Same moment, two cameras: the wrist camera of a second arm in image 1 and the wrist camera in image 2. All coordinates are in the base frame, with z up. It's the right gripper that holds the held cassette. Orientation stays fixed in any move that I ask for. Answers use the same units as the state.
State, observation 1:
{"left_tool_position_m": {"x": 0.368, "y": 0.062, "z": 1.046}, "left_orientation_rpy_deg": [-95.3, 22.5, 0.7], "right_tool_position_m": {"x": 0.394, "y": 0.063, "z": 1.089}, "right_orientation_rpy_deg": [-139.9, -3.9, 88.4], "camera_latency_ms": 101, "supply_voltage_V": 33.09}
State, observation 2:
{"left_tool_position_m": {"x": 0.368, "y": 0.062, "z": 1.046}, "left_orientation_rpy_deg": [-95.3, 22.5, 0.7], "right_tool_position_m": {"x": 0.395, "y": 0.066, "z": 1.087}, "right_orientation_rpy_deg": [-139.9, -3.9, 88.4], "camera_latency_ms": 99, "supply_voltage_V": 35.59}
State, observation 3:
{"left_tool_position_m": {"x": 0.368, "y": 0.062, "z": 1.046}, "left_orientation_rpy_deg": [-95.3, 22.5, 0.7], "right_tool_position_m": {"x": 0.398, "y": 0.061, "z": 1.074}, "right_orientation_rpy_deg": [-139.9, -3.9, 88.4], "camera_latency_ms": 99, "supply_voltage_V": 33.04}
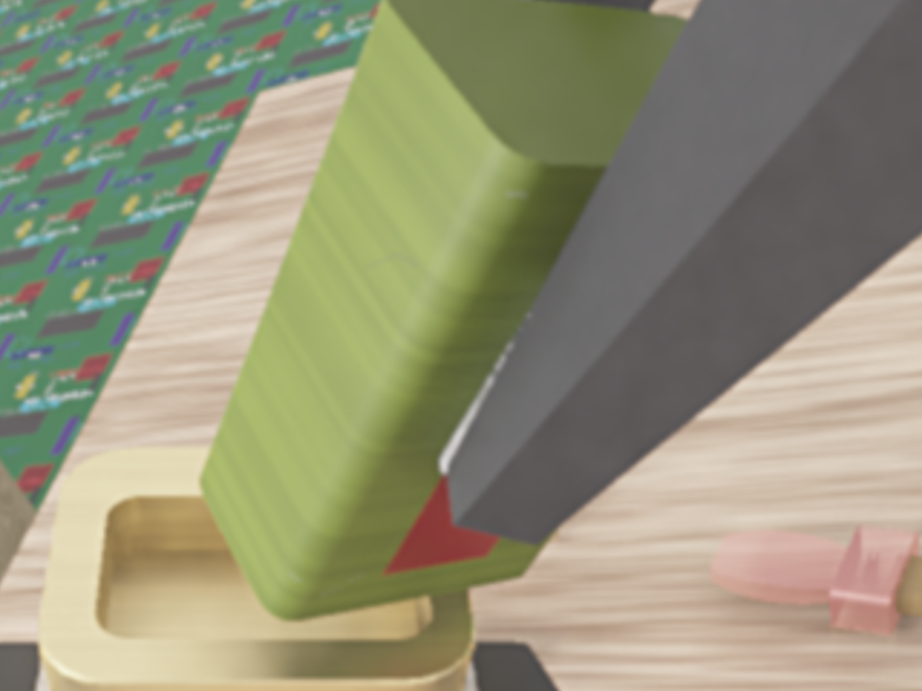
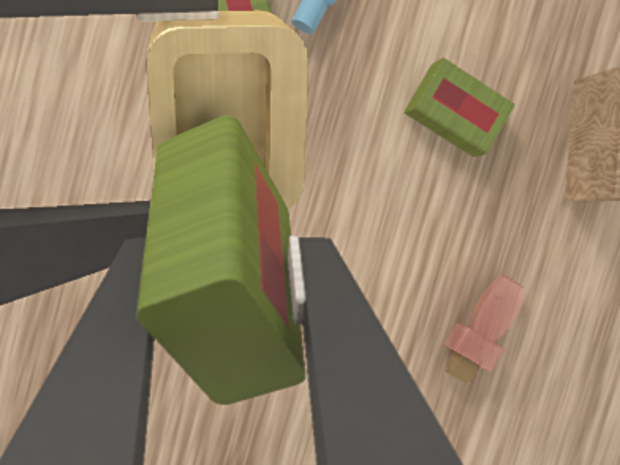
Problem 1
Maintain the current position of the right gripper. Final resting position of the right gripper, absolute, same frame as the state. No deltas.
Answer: {"x": 0.398, "y": 0.061, "z": 1.074}
